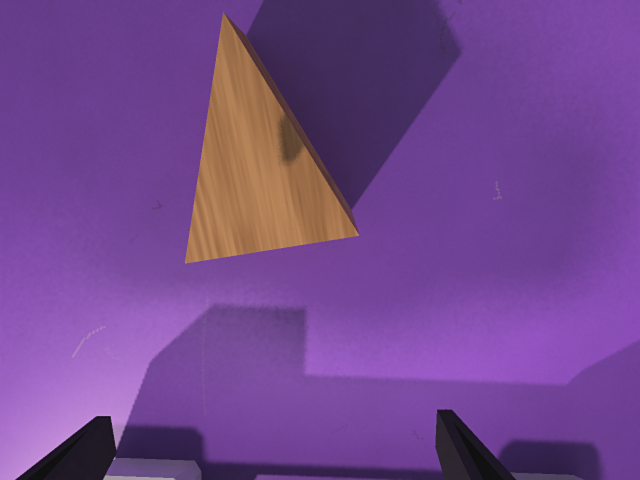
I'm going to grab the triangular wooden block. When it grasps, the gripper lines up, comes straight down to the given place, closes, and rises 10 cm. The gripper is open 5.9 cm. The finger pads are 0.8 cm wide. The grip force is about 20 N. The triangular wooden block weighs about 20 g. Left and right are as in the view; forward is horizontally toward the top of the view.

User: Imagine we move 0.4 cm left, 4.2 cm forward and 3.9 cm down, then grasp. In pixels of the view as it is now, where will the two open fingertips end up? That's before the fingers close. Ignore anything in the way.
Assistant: (145, 178) and (390, 172)

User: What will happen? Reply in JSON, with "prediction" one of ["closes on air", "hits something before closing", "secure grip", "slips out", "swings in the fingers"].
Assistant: {"prediction": "secure grip"}

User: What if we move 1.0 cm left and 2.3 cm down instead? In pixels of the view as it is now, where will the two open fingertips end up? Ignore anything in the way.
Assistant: (113, 368) and (369, 363)
